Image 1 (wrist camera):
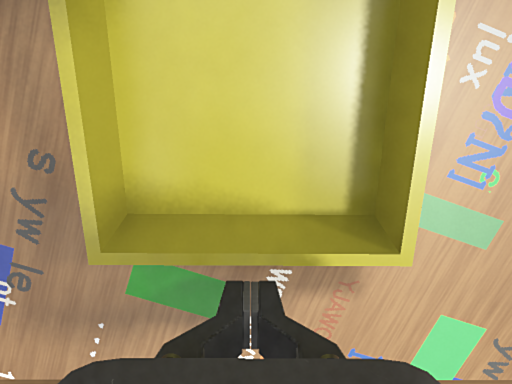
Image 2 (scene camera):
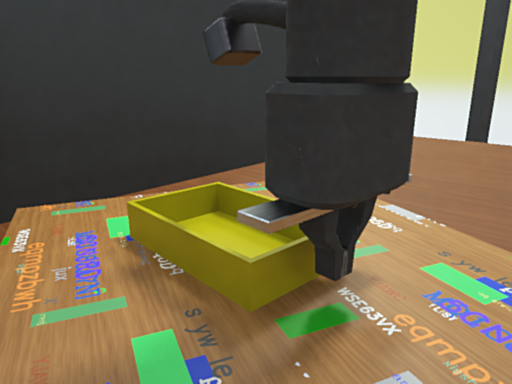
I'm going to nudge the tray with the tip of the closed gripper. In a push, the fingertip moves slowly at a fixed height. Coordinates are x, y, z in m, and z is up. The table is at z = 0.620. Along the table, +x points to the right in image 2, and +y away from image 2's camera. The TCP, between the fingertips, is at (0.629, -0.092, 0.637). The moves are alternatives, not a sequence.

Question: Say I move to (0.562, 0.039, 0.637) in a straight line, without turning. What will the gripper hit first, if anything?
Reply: The tray

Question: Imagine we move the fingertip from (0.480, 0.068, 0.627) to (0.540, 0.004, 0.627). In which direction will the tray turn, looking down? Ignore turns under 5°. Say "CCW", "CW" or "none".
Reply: none

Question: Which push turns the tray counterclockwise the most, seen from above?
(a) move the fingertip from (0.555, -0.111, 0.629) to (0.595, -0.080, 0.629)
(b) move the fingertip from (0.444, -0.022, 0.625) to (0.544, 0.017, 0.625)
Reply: (a)

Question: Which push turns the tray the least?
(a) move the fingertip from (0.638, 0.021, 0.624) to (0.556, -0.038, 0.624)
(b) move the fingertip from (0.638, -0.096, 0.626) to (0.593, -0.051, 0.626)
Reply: (b)

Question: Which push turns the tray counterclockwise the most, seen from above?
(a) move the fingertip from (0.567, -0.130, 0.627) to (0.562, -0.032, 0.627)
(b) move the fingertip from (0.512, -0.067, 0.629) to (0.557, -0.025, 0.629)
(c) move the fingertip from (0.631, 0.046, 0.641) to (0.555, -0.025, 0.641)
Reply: (a)

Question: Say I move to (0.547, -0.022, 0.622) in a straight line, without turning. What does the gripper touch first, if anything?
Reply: The tray

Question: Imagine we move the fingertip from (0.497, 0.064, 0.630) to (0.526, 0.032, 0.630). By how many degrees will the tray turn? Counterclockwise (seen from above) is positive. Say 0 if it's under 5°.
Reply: 0

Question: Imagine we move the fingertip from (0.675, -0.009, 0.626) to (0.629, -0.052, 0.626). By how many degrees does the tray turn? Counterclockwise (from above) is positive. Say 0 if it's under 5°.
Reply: -18

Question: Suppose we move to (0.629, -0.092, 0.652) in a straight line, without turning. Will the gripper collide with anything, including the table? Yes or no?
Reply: No

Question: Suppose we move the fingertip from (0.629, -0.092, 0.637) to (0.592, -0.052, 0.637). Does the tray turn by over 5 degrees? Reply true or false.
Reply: false

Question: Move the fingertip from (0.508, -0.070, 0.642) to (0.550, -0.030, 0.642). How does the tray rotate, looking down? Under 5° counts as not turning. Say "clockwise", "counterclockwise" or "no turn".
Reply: no turn

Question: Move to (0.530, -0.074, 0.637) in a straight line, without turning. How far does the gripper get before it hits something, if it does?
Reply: About 0.019 m
